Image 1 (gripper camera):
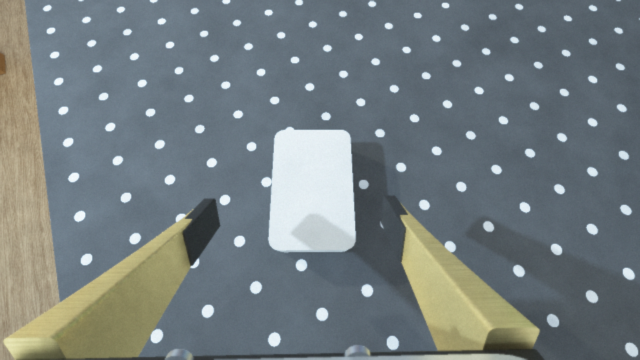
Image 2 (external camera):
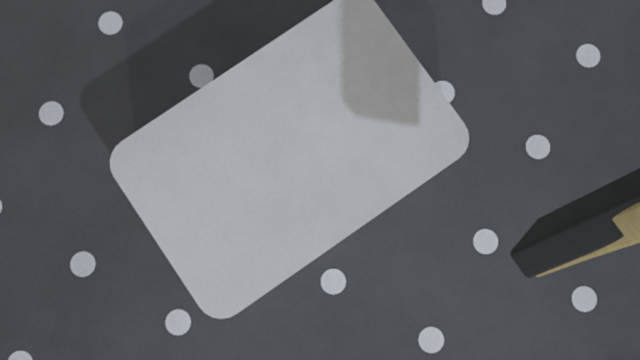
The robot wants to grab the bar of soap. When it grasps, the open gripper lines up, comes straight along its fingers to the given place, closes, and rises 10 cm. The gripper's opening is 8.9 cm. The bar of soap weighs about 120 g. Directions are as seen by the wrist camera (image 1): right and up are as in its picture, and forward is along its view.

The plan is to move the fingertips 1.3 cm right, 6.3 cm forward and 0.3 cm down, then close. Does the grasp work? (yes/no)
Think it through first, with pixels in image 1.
Open fingertips: (267, 206) and (378, 204)
Their height above the table: 0.7 cm
Way in: clear.
The fingers overlap it by 3.2 cm from their tips.
Width at the pads: 6.0 cm
Once gripped, the pads press on it head-on.
Weight: about 120 g
Center of mass: (312, 190)
The pads can hold that.
Answer: yes

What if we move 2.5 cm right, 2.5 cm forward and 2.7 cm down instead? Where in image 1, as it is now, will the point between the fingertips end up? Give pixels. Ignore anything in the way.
(342, 248)

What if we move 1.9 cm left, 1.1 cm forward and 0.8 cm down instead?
(269, 222)

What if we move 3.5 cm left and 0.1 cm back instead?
(235, 211)

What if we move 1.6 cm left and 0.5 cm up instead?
(270, 202)
